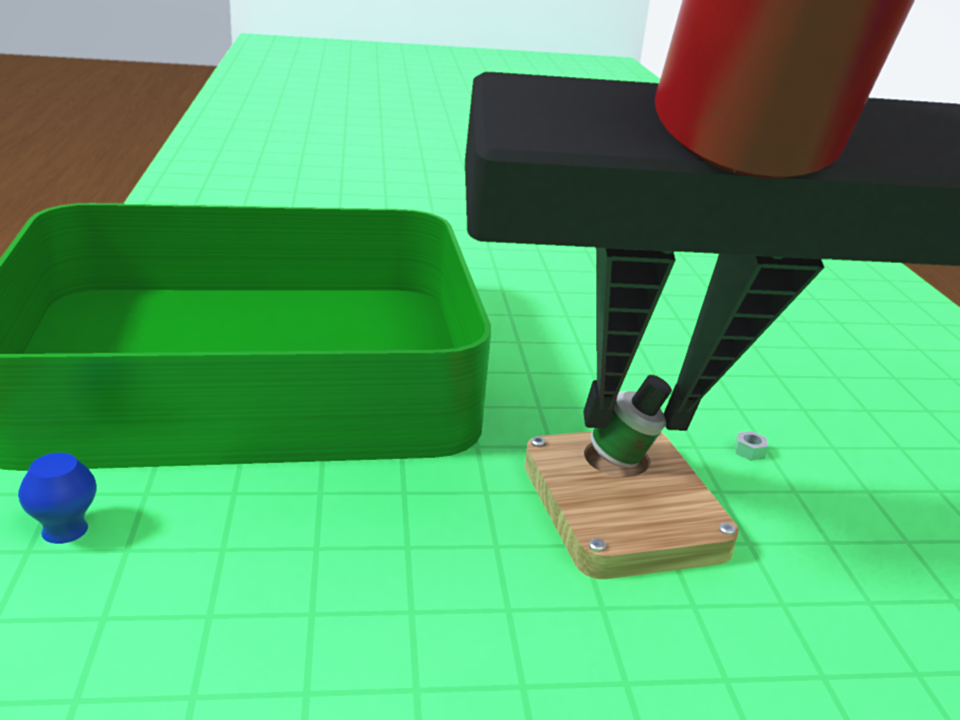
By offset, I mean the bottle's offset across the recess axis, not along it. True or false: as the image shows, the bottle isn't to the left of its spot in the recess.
False

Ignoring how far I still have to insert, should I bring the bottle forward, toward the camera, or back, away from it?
I should bring it back.

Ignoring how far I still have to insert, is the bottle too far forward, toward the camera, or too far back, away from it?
It's too far forward.

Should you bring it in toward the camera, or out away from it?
Out away from it

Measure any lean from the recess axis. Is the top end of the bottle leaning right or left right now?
Right

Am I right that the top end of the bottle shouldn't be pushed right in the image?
Yes

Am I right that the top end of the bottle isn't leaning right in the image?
No
